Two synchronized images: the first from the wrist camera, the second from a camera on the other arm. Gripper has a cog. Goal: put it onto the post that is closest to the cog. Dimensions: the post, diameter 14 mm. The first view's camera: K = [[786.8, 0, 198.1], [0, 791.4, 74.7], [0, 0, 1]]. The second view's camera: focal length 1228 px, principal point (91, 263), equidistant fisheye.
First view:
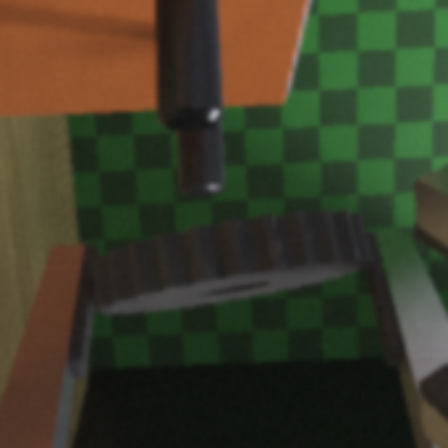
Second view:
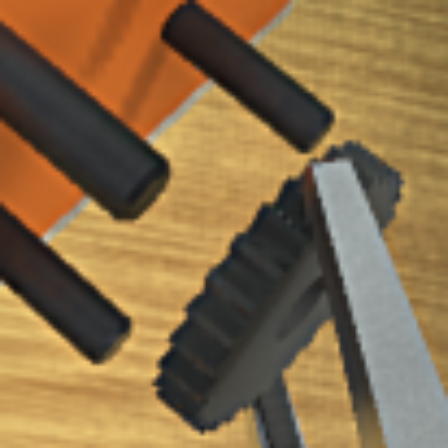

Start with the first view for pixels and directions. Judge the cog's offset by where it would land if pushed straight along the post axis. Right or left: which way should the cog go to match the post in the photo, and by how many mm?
Left, 6.3 mm
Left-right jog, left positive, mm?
6.3 mm
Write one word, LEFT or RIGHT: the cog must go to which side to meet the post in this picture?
LEFT
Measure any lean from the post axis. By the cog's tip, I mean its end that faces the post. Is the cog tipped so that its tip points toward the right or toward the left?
Its tip points toward the left.
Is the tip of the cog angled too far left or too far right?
Too far left
